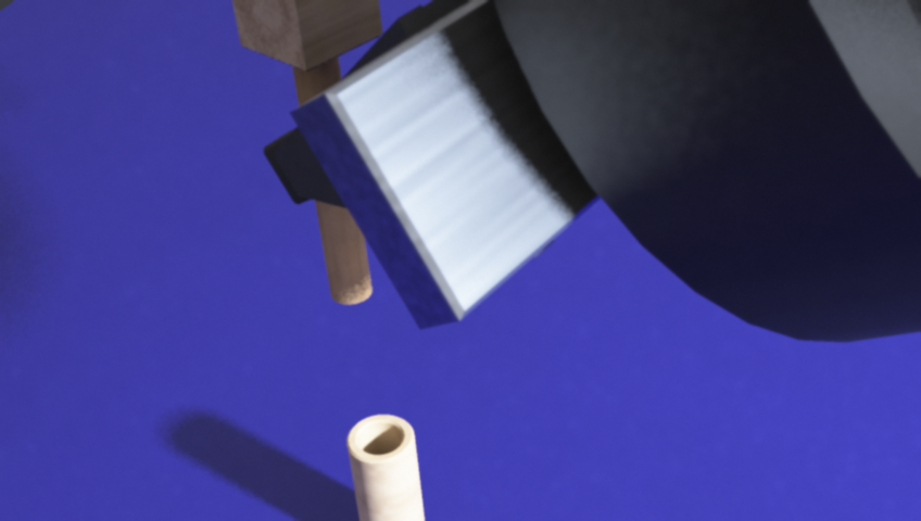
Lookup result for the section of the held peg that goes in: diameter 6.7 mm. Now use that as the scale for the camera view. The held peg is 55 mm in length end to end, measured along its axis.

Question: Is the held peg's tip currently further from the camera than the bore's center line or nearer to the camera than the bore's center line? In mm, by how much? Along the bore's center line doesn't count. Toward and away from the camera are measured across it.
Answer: 1.5 mm further
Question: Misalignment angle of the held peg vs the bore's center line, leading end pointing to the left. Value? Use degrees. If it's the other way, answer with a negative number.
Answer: 0
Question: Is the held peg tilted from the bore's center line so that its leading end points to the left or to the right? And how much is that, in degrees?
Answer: 0 degrees
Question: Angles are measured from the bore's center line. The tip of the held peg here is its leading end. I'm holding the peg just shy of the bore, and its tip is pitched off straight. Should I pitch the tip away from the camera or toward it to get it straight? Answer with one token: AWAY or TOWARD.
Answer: AWAY
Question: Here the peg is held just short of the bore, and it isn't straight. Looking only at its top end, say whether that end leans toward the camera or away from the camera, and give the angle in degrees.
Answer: Away from the camera, 3°
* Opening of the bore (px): (380, 437)
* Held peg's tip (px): (351, 292)
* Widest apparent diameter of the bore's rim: 46 px
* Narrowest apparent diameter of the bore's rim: 32 px
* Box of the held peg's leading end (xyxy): [330, 279, 371, 304]
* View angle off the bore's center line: 45 degrees
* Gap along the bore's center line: 32.0 mm
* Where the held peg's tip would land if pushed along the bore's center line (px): (372, 432)
